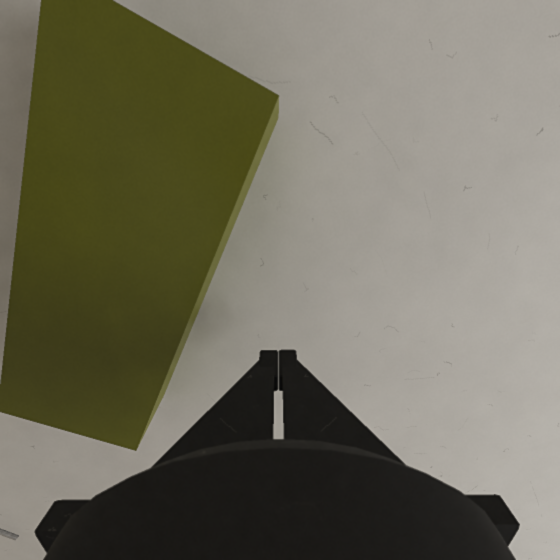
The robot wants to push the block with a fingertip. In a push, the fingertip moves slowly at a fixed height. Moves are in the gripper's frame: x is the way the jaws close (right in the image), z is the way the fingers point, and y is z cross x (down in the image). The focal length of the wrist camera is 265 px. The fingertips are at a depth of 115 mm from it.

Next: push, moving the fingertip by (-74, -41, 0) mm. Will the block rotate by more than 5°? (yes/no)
no
